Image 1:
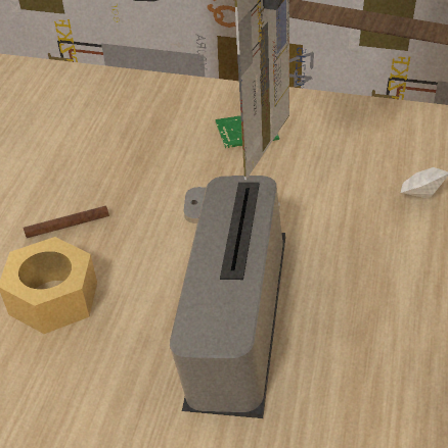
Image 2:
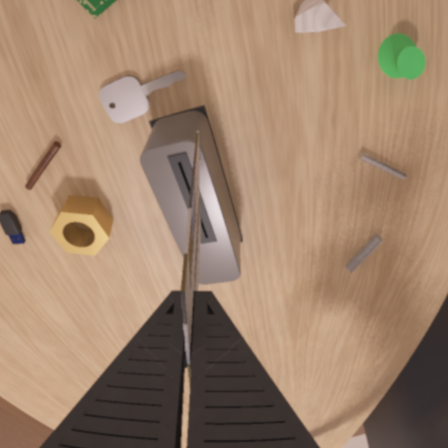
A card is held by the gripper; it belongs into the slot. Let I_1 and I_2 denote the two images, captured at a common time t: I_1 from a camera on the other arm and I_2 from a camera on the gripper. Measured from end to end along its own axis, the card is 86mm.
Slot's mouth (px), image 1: (240, 227)
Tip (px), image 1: (268, 146)
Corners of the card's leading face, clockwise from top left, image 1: (286, 117), (288, 117), (247, 178), (245, 178)
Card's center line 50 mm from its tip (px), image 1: (265, 39)
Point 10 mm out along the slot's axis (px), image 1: (237, 210)
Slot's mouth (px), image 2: (194, 203)
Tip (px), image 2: (198, 187)
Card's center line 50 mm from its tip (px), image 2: (193, 264)
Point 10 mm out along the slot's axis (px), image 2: (192, 214)
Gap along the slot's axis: 24.7 mm
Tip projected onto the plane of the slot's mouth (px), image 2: (202, 159)
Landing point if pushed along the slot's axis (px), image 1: (272, 189)
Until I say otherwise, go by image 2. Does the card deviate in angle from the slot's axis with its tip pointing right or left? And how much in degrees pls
Left, 2°
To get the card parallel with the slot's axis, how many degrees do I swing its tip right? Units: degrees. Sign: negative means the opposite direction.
2
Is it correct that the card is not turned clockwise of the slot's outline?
No
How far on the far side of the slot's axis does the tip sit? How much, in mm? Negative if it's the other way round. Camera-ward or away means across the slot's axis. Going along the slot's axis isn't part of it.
-28.9
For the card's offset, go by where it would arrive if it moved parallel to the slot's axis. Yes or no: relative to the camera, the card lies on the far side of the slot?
No
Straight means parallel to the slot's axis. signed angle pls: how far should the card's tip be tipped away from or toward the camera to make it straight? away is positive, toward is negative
-5°
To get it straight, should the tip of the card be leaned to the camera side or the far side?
Lean it 5° to the camera side.
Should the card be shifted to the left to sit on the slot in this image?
Yes
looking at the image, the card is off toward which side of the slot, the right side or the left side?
the right side
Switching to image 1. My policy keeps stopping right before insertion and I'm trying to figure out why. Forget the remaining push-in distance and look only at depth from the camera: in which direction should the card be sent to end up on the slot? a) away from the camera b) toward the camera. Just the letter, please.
b
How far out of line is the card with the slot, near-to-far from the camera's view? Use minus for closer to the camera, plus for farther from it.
+23.3 mm
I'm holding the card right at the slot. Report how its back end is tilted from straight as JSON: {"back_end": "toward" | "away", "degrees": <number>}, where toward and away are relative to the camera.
{"back_end": "away", "degrees": 3}
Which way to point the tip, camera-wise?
Away from the camera.
